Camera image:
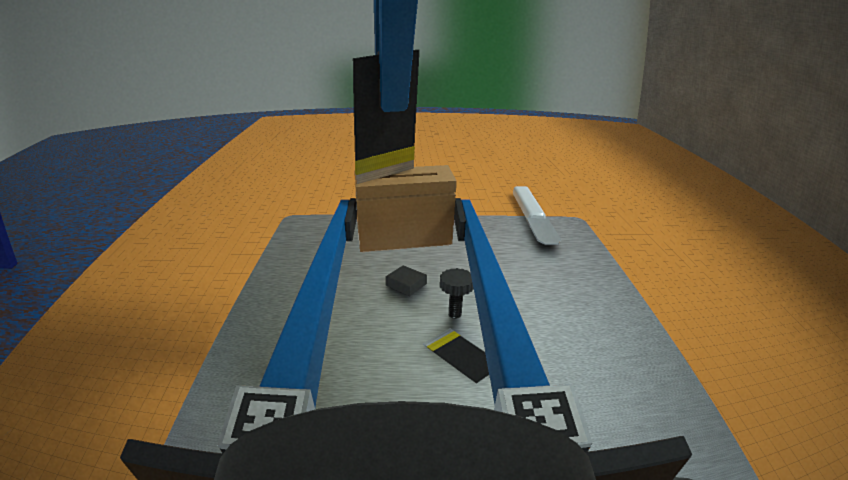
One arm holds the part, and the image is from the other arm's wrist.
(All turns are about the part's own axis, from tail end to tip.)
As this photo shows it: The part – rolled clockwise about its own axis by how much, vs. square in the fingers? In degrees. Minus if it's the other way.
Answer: -19
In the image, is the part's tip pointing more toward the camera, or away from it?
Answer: away
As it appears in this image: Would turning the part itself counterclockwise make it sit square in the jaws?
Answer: no
